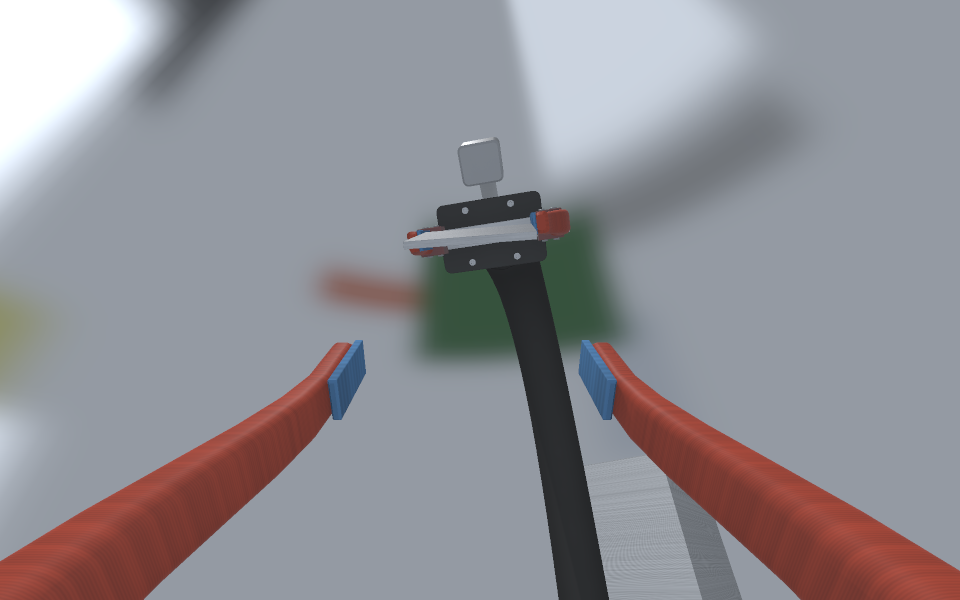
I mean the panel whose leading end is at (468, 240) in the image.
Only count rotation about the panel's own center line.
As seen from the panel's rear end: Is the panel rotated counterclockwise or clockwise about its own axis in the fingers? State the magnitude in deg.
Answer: counterclockwise, 4.0°
